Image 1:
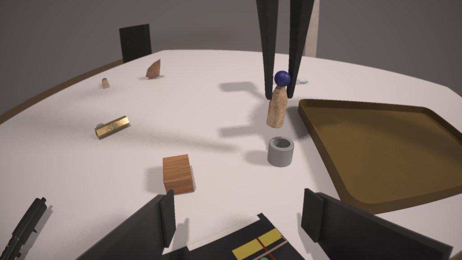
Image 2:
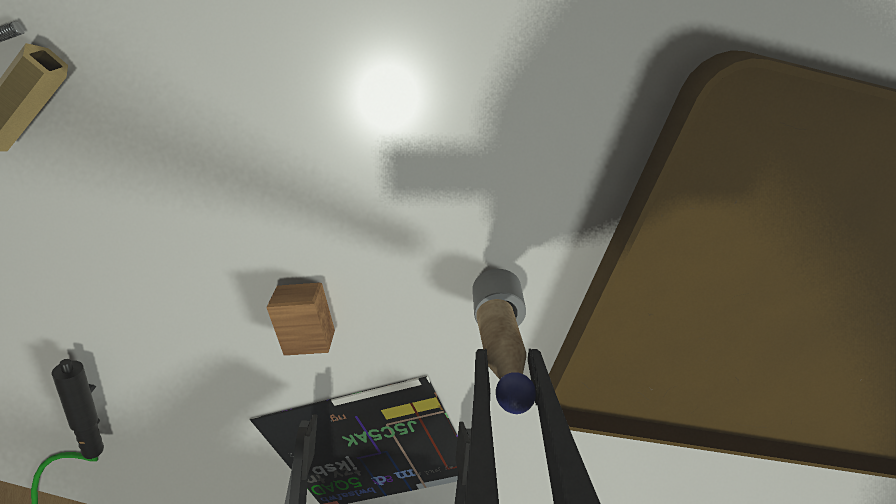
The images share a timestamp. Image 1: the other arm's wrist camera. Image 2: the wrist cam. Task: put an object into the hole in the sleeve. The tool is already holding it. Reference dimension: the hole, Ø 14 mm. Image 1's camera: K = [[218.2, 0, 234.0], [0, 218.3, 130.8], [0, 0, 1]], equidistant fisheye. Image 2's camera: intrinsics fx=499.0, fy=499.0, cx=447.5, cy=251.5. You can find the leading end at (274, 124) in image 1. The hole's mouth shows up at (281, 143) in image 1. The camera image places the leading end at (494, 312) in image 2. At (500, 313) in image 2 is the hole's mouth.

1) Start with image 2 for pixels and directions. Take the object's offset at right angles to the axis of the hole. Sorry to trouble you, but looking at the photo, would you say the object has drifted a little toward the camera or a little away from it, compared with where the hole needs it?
toward
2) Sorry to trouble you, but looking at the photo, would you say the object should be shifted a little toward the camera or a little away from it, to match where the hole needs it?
away
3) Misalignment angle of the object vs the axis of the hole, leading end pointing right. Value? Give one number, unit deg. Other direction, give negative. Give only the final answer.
-5
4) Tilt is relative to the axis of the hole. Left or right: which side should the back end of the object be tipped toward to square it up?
Left
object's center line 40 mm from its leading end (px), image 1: (282, 76)
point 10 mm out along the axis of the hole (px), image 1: (283, 132)
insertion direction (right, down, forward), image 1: [0.01, 0.87, 0.50]
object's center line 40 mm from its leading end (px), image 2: (516, 397)
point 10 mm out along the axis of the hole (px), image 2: (502, 330)
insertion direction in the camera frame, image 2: [0.00, -0.54, 0.84]
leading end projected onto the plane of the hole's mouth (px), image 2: (492, 293)
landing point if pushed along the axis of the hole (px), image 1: (273, 137)
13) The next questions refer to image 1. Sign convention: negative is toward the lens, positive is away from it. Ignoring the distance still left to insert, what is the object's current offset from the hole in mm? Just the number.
8
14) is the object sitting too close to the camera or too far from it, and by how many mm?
too far from the camera, 8 mm
